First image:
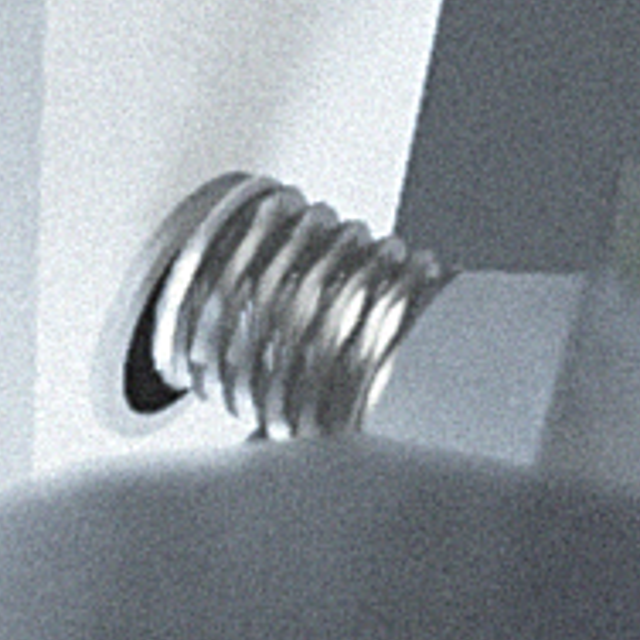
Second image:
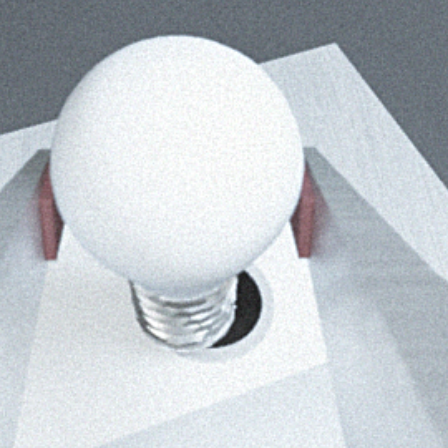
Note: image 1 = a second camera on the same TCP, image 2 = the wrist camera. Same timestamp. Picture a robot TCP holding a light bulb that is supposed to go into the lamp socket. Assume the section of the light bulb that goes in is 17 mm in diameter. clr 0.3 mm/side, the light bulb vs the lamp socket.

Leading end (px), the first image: (218, 277)
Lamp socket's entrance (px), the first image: (197, 311)
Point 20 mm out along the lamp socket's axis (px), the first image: (424, 440)
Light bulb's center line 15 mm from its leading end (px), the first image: (397, 370)
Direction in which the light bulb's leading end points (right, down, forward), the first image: [-0.87, -0.44, 0.22]
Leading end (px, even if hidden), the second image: (184, 308)
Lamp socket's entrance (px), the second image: (210, 301)
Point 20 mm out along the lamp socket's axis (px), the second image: (214, 232)
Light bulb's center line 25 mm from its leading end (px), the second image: (179, 217)
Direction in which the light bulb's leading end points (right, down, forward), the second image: [0.04, 0.63, 0.77]
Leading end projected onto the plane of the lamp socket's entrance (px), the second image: (184, 313)
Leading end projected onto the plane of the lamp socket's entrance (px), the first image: (197, 265)
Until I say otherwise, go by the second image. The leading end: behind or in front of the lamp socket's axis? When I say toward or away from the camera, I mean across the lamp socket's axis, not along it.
In front
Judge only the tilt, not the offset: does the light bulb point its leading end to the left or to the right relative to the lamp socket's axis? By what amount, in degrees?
2° right
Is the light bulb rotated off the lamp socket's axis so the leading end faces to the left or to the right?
Right
